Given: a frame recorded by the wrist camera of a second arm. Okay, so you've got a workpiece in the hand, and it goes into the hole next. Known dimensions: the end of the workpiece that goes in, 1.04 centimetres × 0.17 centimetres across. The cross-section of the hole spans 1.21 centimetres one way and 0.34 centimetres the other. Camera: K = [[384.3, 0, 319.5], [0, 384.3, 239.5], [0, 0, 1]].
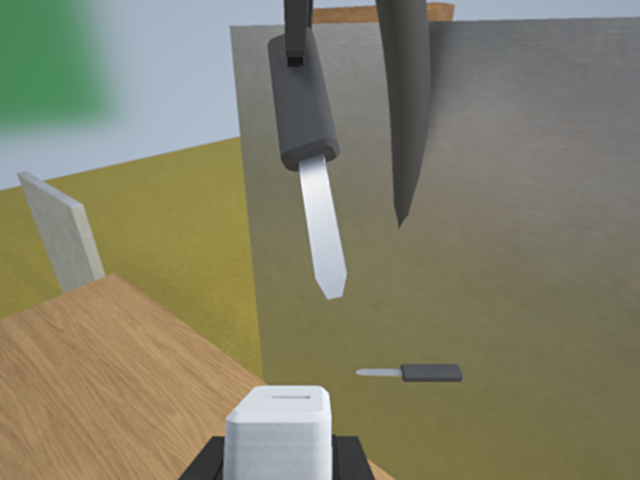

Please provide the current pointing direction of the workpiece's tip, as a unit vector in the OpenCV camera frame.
[0.14, 0.86, -0.49]
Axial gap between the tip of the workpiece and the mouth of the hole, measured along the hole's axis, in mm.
30 mm
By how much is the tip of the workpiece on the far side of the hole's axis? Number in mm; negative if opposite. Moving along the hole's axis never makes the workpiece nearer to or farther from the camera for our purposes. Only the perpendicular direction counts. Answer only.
0
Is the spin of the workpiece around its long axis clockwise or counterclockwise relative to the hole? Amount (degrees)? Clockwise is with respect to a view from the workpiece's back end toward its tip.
16° clockwise
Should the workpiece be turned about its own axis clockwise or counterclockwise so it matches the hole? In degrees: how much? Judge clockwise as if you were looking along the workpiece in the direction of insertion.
16° counterclockwise
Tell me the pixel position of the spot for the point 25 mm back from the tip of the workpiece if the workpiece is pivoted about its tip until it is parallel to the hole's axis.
(334, 223)
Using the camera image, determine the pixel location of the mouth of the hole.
(290, 397)
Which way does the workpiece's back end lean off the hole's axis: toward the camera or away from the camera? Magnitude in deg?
19° away
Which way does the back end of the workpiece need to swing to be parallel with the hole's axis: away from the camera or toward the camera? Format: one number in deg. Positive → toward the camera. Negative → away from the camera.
19
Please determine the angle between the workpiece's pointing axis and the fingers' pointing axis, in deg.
20
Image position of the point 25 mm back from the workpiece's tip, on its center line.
(323, 232)
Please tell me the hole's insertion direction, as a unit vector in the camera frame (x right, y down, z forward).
[0.00, 0.98, -0.20]
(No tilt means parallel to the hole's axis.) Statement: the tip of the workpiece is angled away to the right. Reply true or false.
true
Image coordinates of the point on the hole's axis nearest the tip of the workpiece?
(292, 298)
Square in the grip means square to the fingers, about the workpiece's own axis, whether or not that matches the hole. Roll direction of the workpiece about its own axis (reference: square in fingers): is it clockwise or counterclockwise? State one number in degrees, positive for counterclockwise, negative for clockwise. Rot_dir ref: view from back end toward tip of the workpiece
-15
